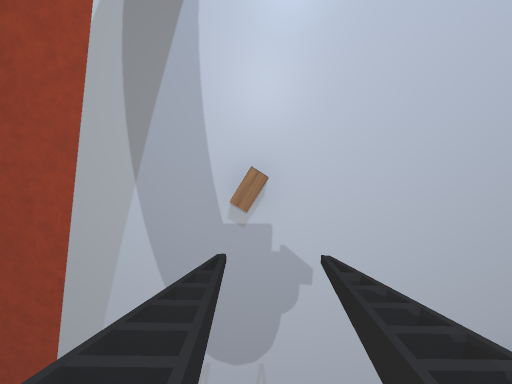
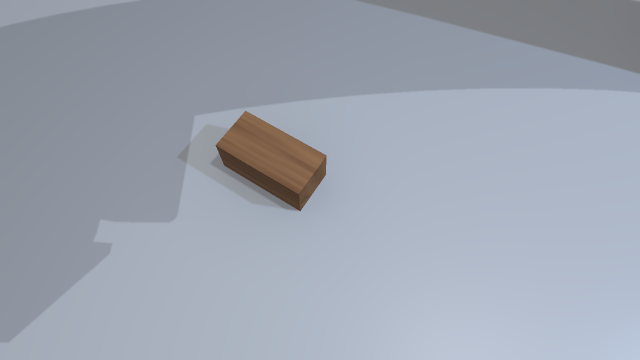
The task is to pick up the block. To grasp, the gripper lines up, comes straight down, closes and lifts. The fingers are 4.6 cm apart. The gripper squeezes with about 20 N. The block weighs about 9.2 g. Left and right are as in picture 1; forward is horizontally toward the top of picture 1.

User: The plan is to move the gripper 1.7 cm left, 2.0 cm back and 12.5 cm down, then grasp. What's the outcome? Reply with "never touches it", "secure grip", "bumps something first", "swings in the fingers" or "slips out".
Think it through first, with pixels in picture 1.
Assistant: Open fingertips: (225, 221) and (268, 221)
Their height above the table: 0.9 cm
Way in: clear.
Between the pads: nothing. They close 1.0 cm to the side of it.
Answer: never touches it

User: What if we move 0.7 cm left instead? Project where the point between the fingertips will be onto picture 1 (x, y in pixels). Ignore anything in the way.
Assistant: (259, 258)

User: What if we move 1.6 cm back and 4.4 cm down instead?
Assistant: (267, 250)

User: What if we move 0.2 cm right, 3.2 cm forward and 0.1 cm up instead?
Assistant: (278, 194)

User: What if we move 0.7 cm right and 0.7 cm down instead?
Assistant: (285, 252)
